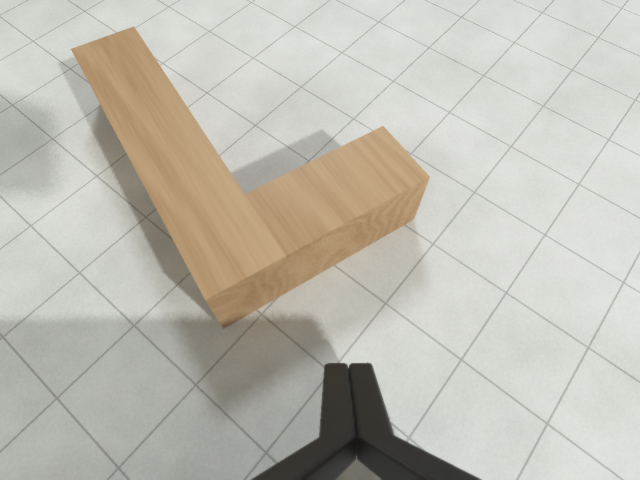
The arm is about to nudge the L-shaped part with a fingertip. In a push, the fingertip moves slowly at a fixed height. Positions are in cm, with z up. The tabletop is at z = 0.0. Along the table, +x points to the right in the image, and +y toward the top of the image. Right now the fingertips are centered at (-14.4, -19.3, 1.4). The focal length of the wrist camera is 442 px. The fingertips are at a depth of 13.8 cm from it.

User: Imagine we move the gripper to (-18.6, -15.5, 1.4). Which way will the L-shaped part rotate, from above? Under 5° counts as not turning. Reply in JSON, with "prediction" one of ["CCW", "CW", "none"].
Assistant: {"prediction": "CW"}

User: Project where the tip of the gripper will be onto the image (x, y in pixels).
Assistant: (225, 263)
